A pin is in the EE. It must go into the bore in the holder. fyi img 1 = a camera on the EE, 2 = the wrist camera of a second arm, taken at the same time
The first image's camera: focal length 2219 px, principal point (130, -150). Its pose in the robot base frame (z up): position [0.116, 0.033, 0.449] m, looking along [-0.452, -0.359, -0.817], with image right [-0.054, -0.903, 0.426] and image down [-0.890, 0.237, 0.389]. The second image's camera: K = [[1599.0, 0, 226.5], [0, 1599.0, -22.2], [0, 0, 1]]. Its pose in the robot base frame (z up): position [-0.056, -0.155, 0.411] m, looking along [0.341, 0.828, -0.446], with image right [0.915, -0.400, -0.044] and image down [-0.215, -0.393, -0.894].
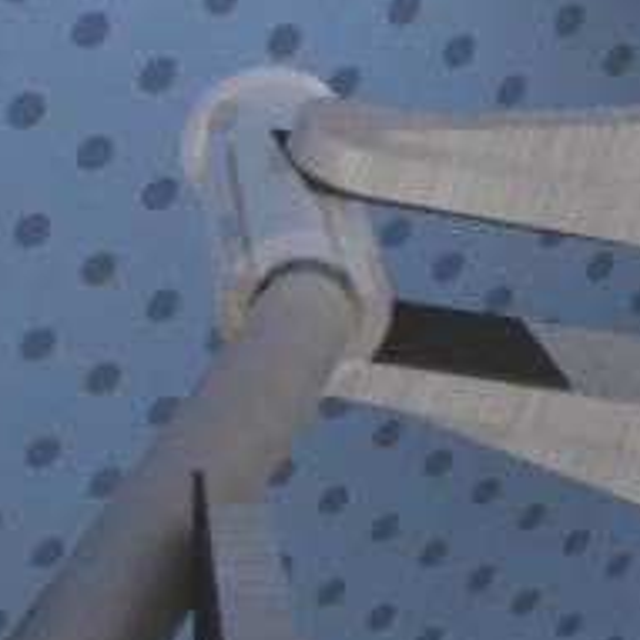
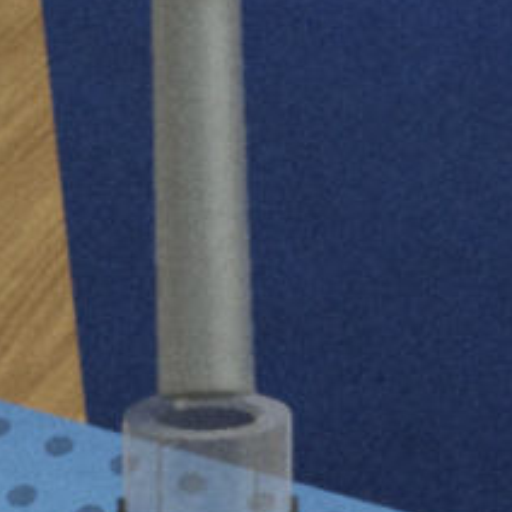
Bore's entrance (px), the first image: (304, 309)
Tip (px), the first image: (306, 318)
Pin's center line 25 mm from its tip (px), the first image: (231, 432)
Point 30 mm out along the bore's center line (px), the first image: (344, 486)
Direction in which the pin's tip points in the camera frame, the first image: [0.32, -0.17, 0.93]
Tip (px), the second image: (206, 395)
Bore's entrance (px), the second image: (206, 413)
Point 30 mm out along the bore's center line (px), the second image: (203, 99)
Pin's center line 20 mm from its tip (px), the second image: (201, 188)
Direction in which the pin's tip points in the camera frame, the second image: [0.03, 0.94, -0.34]
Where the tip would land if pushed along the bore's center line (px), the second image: (206, 413)
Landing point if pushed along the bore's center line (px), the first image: (304, 309)
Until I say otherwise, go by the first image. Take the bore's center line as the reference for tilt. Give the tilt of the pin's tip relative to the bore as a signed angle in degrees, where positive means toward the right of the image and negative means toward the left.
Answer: +18.6°
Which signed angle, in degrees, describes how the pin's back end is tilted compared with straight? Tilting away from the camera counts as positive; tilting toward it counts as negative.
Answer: -9.6°
